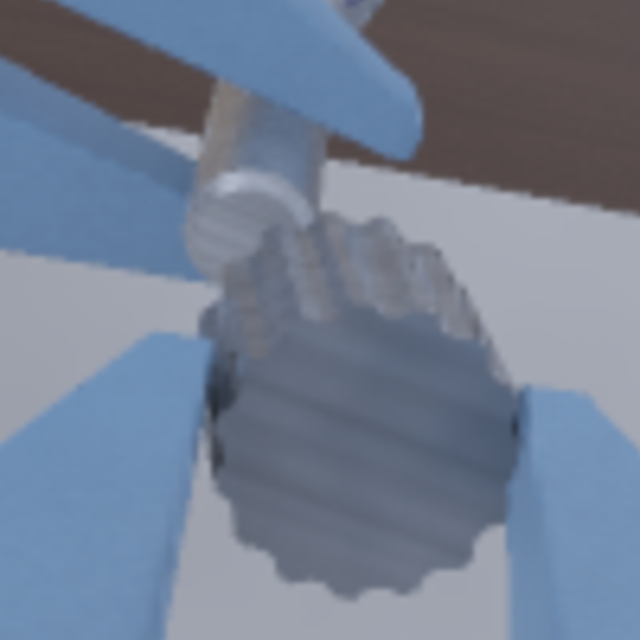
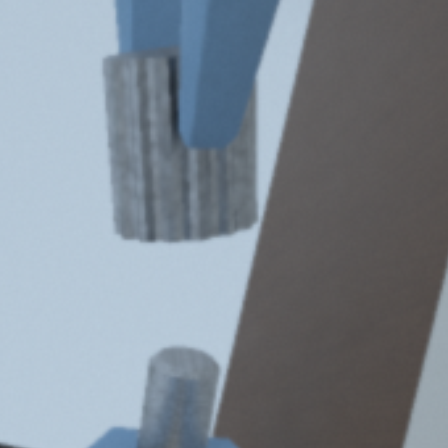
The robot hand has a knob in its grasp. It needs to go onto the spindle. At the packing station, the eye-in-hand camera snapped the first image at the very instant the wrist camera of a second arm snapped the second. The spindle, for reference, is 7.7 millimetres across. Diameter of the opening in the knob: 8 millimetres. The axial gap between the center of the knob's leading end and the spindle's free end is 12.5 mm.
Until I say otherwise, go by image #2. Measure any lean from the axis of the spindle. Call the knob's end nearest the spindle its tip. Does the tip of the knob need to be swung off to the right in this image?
No.
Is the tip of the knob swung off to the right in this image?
Yes.
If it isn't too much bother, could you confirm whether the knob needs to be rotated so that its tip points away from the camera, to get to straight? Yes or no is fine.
Yes
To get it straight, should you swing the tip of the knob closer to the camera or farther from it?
farther
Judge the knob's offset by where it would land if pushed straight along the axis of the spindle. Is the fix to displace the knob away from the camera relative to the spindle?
No
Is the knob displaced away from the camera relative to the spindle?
Yes
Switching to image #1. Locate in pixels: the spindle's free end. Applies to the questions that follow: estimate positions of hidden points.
(248, 238)
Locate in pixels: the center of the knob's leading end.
(335, 347)
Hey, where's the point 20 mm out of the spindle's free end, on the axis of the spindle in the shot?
(222, 392)
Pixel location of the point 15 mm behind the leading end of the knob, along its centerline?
(364, 441)
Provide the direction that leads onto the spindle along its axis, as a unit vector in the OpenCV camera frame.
[0.12, -0.51, 0.85]
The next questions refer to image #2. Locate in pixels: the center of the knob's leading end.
(185, 226)
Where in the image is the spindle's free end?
(185, 357)
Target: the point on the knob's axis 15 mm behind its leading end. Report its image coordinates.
(179, 72)
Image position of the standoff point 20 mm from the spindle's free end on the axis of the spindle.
(214, 166)
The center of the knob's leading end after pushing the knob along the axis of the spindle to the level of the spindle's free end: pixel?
(169, 338)
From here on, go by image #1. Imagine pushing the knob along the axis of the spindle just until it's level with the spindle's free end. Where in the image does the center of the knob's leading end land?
(344, 254)
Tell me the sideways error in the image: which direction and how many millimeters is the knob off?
Right, 6 mm
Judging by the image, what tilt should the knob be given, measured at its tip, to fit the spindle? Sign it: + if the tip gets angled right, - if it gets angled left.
7°
